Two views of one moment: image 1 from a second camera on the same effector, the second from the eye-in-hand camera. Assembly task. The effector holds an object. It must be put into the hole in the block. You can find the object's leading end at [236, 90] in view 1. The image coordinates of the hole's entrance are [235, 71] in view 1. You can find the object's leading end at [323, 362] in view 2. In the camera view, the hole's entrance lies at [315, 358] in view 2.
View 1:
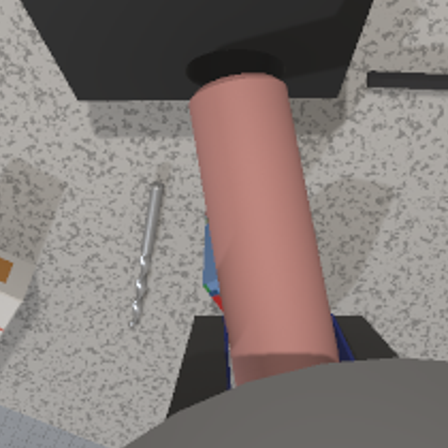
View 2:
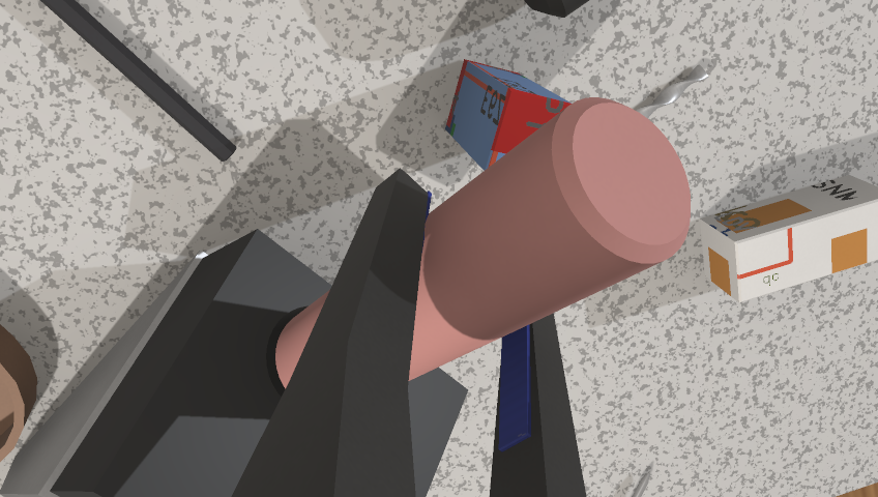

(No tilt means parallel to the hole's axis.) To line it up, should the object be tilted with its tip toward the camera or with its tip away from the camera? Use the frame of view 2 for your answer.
Tilt it 4.6° with its tip toward the camera.
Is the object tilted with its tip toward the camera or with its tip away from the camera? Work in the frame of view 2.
It's tilted 4.6° with its tip away from the camera.
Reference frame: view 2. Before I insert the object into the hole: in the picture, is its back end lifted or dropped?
Lifted
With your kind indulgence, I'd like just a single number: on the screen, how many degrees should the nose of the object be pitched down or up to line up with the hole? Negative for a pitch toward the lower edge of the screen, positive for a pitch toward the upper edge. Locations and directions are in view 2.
+8.6°
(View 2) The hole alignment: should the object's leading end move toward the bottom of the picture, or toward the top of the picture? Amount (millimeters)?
Up, 1.3 mm
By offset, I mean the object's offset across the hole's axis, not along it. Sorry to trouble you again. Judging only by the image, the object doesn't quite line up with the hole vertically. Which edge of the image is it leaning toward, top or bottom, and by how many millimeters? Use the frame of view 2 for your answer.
Bottom, 1.3 mm
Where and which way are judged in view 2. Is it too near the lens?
Yes
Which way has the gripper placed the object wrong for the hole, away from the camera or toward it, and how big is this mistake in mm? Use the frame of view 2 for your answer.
Toward the camera, 1.5 mm.
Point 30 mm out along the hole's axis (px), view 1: [236, 179]
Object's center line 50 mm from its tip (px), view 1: [270, 277]
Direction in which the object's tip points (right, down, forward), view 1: [-0.16, -0.97, 0.17]
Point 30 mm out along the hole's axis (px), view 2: [381, 342]
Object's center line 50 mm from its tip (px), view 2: [425, 299]
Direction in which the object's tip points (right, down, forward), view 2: [-0.51, 0.35, 0.78]
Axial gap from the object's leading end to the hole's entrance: 6.1 mm
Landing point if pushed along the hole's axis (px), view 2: [311, 364]
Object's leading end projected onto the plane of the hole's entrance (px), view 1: [236, 68]
